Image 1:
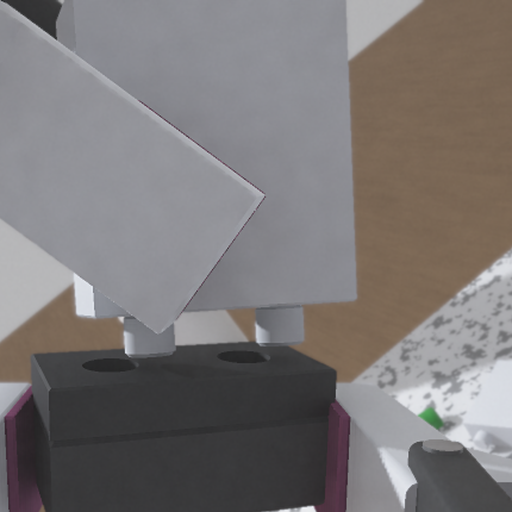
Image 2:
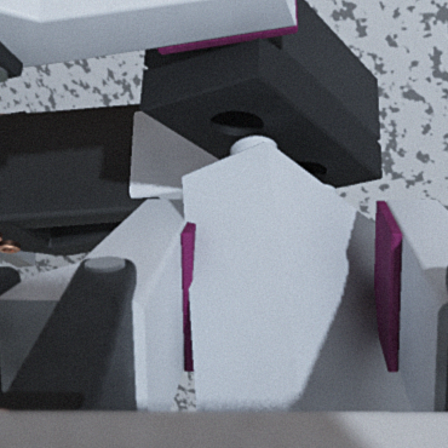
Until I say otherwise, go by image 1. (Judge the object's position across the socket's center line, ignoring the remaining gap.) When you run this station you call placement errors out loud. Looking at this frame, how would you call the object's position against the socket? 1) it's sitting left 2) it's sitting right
2

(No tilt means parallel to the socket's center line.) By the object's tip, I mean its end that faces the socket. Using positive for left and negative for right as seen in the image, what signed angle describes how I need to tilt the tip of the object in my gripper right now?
4°

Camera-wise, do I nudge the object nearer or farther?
nearer

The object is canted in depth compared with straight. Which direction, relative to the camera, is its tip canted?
Toward the camera

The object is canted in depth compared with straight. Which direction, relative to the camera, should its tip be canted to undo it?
Away from the camera

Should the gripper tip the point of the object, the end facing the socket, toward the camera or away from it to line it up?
Away from it
